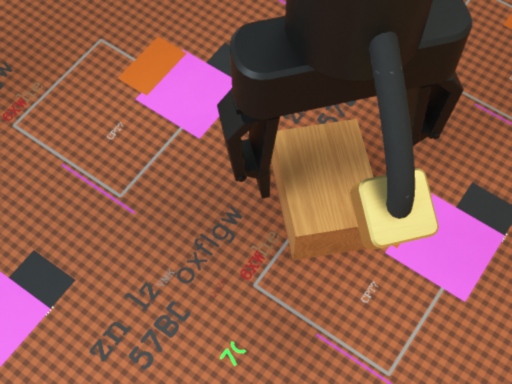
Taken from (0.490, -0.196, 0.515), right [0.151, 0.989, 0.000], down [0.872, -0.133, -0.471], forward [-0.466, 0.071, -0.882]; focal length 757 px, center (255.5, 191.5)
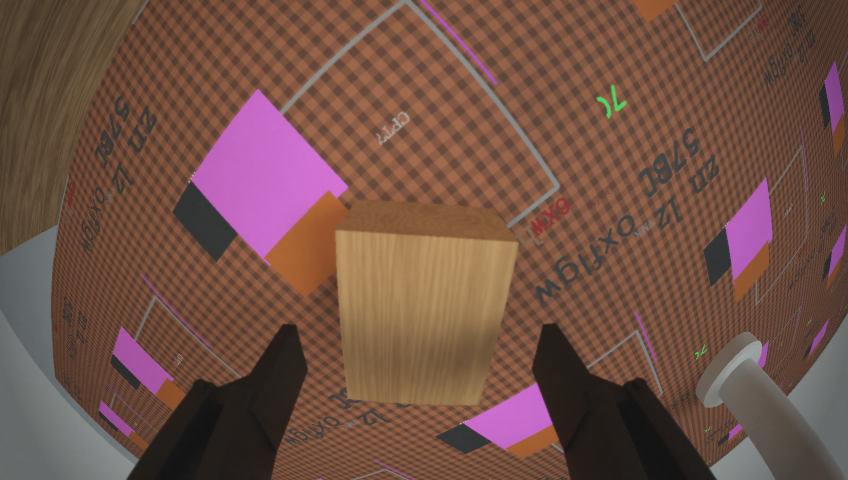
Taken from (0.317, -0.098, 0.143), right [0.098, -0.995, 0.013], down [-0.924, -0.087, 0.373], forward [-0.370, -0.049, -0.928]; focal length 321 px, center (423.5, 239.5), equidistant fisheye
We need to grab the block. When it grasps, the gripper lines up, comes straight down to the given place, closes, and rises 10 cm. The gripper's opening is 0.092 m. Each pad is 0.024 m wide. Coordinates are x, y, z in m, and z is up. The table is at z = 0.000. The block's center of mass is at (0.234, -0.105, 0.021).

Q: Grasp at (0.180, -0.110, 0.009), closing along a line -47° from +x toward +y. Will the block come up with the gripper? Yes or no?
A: No
